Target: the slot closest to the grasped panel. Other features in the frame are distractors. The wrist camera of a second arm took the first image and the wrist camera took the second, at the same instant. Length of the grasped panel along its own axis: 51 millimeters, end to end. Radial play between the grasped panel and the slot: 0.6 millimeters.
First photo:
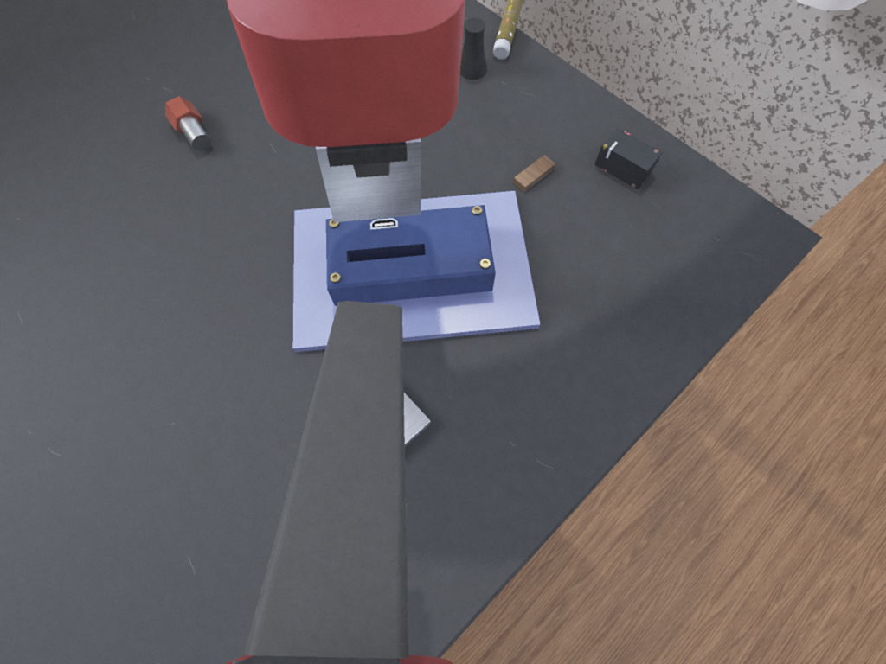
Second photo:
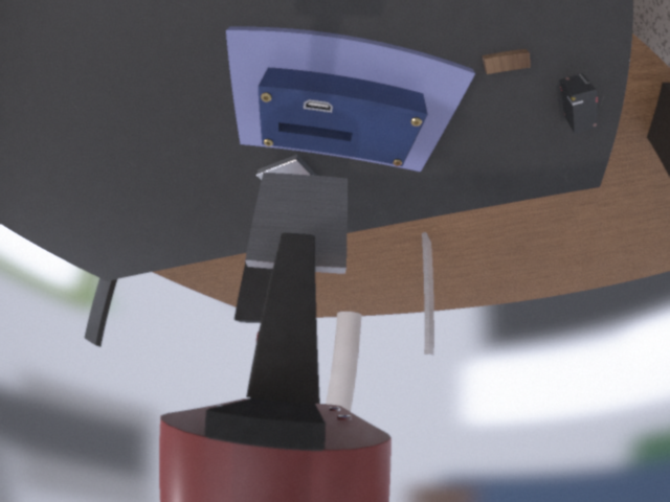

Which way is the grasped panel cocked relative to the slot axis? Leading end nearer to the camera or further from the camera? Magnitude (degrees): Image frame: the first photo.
1 degree nearer
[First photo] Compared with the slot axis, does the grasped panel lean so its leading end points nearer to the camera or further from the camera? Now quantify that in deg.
1 degree nearer
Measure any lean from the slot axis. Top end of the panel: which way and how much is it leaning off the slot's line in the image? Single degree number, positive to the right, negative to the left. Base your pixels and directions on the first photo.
3°
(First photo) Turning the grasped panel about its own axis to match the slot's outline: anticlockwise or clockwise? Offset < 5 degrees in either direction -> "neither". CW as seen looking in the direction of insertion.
neither
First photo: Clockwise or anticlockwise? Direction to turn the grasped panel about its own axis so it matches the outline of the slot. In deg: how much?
2 degrees clockwise
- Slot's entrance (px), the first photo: (385, 252)
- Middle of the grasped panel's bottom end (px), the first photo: (377, 213)
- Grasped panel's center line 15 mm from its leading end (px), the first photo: (374, 194)
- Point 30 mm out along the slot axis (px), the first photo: (379, 223)
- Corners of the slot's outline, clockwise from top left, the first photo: (346, 250), (424, 243), (425, 254), (346, 262)
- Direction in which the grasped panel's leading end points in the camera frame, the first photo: [-0.04, 0.42, 0.91]
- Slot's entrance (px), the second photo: (315, 131)
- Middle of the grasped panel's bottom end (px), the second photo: (305, 178)
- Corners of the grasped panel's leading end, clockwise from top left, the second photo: (263, 171), (347, 178), (346, 186), (264, 179)
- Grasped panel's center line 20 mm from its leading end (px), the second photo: (301, 209)
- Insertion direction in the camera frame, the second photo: [0.08, -0.89, 0.44]
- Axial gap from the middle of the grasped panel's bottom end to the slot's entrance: 38.2 mm
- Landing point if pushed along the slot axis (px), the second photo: (314, 131)
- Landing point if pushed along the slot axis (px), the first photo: (385, 252)
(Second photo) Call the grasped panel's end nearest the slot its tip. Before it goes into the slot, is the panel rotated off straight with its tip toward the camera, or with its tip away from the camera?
It's rotated with its tip away from the camera.
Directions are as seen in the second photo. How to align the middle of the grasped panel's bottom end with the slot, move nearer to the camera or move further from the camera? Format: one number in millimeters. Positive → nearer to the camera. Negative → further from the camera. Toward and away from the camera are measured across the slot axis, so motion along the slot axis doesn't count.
-0.3
